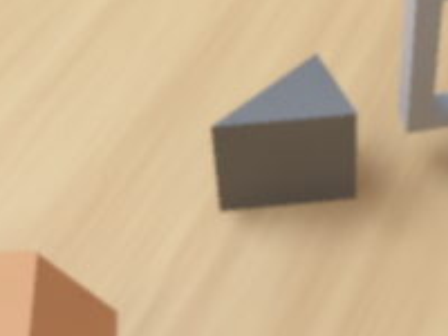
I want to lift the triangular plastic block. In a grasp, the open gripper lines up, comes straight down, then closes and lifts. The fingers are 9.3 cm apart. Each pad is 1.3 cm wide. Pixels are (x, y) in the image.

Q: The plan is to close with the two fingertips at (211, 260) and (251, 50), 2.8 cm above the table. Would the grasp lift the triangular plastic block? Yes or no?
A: Yes
